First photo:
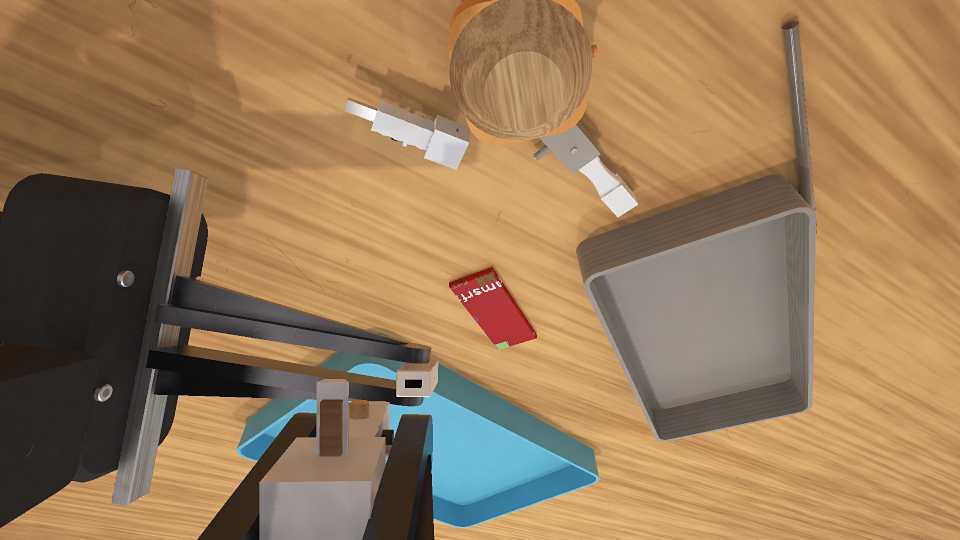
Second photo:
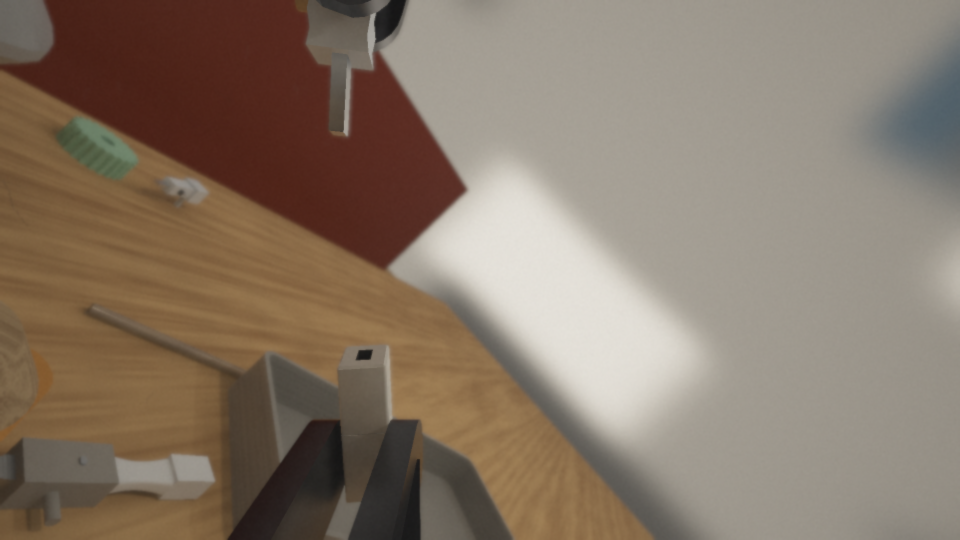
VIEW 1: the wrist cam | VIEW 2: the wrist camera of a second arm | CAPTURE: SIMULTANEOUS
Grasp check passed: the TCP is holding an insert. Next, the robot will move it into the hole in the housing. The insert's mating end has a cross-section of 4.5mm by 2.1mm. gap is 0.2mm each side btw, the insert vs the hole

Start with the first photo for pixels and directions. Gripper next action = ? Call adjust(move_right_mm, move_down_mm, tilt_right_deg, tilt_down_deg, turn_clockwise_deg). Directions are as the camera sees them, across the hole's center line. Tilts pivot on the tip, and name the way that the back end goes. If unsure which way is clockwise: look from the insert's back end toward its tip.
adjust(3.1, 1.7, -4, -6, 0)
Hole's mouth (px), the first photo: (413, 383)
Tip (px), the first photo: (375, 405)
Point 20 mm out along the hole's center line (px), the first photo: (401, 398)
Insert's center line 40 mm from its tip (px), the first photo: (326, 507)
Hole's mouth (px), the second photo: (364, 354)
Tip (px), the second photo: (338, 133)
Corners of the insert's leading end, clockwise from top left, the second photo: (328, 130), (343, 132), (347, 136), (333, 135)
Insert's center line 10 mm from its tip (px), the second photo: (341, 63)
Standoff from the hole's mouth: 35.5 mm
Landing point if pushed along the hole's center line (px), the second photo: (352, 362)
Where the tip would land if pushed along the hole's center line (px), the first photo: (402, 377)
